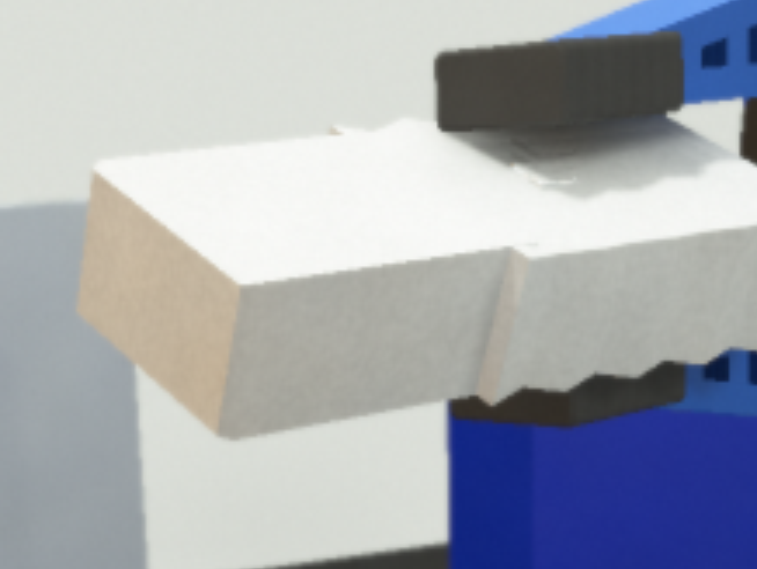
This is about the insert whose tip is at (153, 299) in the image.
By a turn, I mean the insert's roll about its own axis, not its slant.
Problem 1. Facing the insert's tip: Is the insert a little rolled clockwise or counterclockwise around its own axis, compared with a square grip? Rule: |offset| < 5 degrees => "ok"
clockwise

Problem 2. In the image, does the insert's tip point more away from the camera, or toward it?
toward

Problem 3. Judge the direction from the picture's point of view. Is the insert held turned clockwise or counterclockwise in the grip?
clockwise

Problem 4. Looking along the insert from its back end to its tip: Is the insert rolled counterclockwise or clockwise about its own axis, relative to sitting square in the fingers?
counterclockwise

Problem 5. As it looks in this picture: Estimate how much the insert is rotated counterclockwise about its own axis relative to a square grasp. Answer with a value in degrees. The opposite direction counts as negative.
-23
